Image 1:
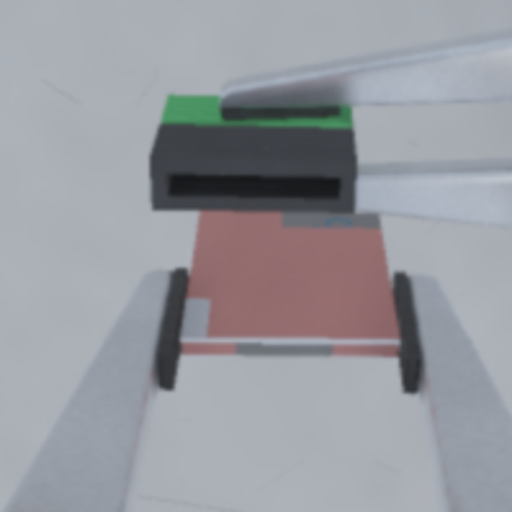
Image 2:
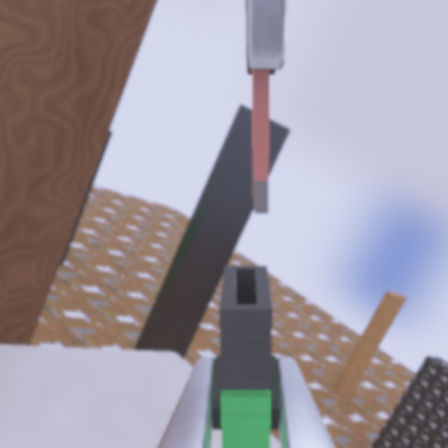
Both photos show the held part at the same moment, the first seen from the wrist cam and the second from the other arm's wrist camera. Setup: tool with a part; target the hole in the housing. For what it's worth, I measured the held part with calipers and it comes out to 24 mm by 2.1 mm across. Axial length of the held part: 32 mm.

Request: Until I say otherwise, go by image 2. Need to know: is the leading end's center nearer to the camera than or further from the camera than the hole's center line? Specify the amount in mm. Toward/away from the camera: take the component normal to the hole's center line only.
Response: nearer, 5.4 mm

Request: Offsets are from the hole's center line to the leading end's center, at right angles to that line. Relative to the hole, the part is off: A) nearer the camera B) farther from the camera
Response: A

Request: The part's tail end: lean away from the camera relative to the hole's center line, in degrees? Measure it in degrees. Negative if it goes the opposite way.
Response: -1

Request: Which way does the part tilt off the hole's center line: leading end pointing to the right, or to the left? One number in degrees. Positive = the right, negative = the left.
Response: 1

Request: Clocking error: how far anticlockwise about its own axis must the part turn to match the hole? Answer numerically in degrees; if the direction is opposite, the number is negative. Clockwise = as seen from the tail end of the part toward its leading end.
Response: 0
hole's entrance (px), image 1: (253, 186)
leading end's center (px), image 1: (289, 218)
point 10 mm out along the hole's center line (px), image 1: (250, 216)
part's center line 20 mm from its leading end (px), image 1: (290, 294)
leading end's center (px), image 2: (259, 201)
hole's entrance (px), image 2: (245, 284)
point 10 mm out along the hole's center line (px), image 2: (245, 227)
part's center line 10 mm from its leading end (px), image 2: (259, 135)
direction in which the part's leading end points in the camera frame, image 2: [0.01, 0.91, 0.41]
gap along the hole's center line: 15.2 mm
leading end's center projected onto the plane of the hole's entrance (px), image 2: (259, 292)
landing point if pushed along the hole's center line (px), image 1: (290, 173)

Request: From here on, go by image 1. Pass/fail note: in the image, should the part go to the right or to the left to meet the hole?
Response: To the left

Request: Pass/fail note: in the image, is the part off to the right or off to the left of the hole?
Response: Off to the right
